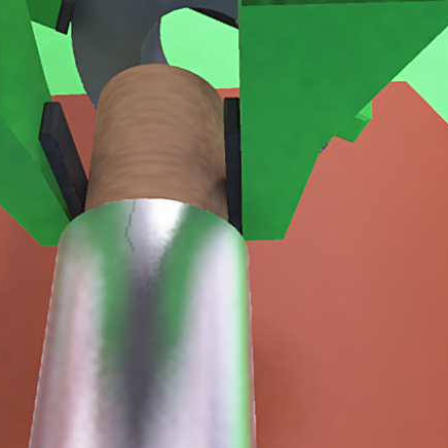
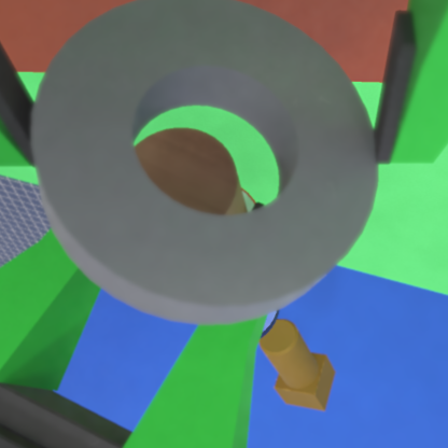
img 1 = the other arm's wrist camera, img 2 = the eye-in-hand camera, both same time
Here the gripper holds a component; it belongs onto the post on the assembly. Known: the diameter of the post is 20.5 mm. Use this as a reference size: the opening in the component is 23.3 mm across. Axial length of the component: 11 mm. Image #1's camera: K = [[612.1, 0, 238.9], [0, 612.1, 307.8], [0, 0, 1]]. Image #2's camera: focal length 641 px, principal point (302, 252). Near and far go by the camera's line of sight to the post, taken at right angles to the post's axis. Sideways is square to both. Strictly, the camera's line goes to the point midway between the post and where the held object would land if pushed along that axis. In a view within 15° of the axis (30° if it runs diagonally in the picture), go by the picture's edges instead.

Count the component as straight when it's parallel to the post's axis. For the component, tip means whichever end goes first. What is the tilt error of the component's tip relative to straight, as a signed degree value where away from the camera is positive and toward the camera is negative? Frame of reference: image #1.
-8°
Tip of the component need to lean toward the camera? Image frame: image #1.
No
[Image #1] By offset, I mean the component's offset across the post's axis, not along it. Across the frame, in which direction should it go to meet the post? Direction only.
left
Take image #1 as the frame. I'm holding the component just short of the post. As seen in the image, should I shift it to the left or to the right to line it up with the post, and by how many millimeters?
To the left, 7.0 mm
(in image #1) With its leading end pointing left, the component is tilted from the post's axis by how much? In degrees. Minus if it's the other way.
16
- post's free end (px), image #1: (162, 116)
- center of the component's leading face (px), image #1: (206, 77)
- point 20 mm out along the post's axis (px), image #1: (166, 34)
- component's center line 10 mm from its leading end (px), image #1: (220, 47)
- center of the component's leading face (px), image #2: (206, 171)
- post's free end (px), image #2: (177, 181)
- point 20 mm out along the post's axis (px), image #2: (149, 124)
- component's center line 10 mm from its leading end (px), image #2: (217, 140)
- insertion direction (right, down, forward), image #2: [0.01, 0.29, 0.96]
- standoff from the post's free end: 9.5 mm
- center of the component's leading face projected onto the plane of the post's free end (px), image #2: (215, 195)
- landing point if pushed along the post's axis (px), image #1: (206, 117)
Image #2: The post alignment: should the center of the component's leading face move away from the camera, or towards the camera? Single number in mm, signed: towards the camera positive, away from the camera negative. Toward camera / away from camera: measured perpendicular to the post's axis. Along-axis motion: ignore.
-5.0
